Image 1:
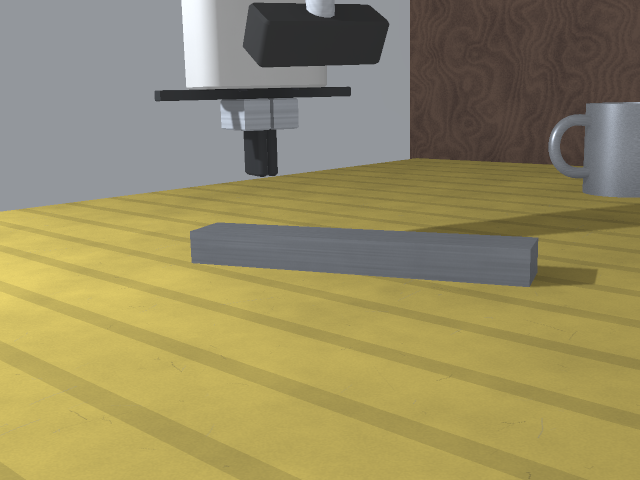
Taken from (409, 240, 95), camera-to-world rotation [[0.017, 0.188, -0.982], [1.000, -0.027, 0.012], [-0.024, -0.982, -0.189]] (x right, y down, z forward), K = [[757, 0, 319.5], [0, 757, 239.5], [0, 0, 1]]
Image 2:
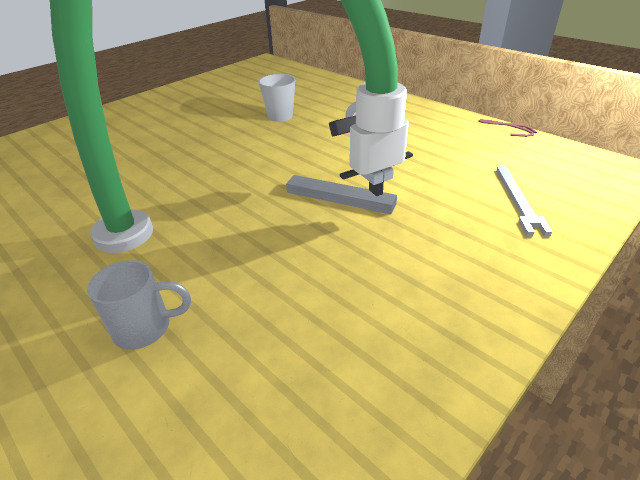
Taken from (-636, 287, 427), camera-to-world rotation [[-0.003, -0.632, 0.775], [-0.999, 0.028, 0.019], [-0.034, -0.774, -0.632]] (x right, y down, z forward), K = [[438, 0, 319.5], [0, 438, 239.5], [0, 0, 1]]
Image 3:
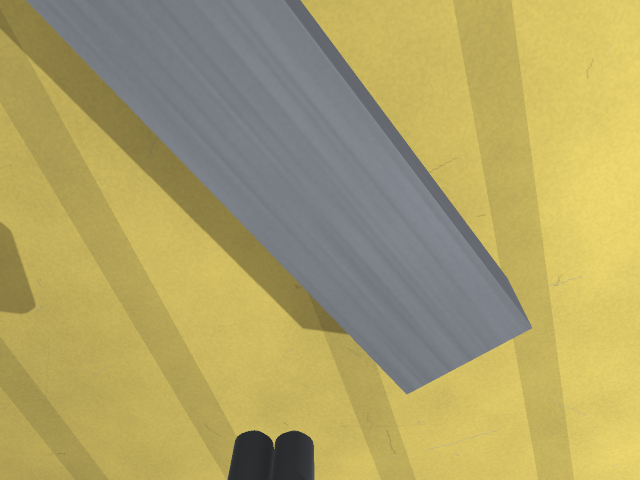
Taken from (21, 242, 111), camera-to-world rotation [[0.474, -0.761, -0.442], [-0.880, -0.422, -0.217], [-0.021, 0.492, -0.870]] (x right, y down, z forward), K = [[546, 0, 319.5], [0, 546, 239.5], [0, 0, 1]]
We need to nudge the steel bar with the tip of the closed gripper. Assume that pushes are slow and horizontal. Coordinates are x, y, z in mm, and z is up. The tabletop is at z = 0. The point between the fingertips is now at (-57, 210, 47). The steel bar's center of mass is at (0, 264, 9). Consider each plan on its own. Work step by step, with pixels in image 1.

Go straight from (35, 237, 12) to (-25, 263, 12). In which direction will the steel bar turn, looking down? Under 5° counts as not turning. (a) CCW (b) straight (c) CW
Center of mass: (355, 251)
Path: (306, 261) to (350, 238)
Looking along the push, its line passes 11 mm left of the center of mass.
Pushing on the left turns it clockwise.
Answer: c

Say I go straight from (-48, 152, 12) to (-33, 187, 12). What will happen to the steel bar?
Center of mass: (355, 251)
Path: (167, 235) to (222, 238)
The line of the push goes through the center of mass.
That leaves almost no lever to turn it.
Answer: It slides along with almost no turn.

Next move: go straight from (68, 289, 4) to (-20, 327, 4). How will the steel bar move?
Center of mass: (355, 251)
Path: (418, 290) to (462, 249)
Looking along the push, its line passes 50 mm right of the center of mass.
Pushing on the right turns it counterclockwise.
Answer: It slides, and turns counterclockwise by about 35° (seen from above).

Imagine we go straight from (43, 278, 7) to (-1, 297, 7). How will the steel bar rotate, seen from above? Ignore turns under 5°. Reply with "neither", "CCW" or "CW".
Center of mass: (355, 251)
Path: (389, 272) to (414, 253)
Looking along the push, its line passes 30 mm right of the center of mass.
Pushing on the right turns it counterclockwise.
Answer: CCW
